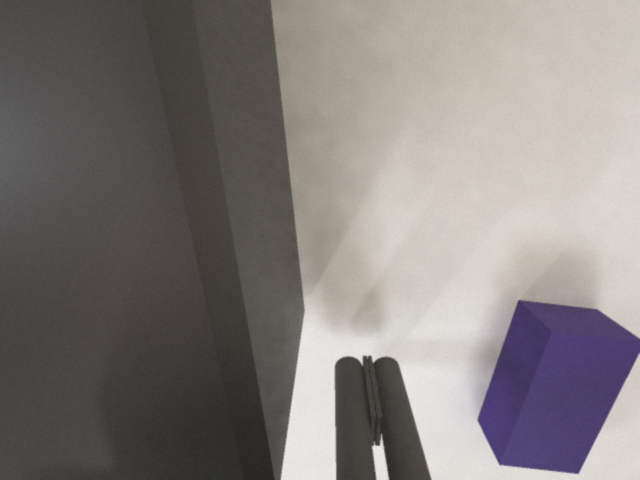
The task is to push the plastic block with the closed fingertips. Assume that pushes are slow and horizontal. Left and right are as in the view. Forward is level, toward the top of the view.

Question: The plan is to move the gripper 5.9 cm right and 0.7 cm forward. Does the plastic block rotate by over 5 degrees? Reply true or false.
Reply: true

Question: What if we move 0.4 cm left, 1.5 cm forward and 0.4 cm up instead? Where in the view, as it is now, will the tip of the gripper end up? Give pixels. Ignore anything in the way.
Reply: [354, 331]
